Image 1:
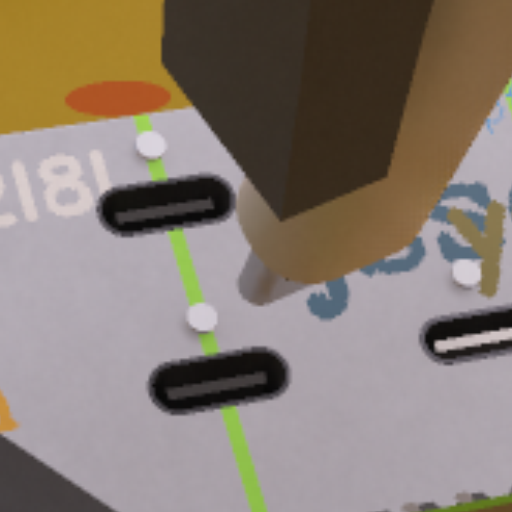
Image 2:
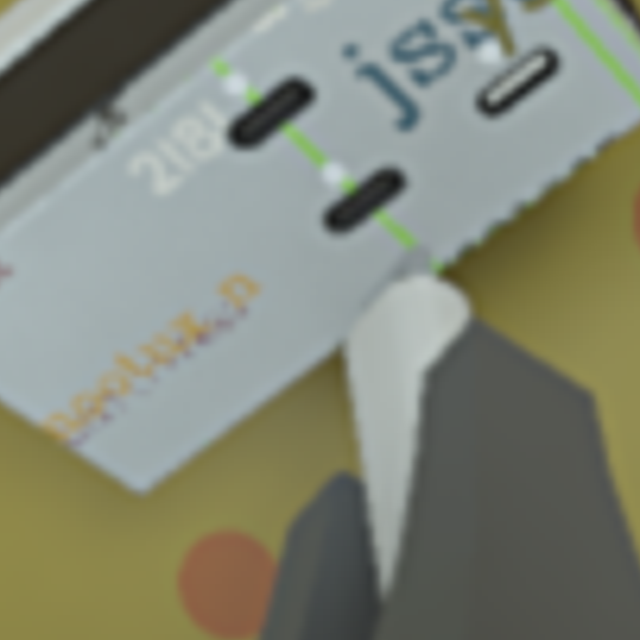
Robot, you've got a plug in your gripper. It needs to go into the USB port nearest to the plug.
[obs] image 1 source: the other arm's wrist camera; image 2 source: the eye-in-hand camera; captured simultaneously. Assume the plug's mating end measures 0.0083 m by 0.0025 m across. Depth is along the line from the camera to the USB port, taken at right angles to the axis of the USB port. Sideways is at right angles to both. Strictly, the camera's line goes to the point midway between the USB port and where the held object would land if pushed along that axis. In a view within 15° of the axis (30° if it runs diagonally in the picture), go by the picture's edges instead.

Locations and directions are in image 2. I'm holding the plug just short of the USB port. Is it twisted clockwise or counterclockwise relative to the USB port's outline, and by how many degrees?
Counterclockwise, 14 degrees.
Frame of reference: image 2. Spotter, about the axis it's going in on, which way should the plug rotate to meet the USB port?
Clockwise
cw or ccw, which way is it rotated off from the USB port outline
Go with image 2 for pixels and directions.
ccw
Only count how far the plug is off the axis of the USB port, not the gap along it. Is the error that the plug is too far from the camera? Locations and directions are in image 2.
No
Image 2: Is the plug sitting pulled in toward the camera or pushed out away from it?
Pulled in toward the camera, 0.9 mm.
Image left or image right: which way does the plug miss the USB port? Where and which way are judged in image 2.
Image right
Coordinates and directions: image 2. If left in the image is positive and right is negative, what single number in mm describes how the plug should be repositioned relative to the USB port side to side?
+1.4 mm
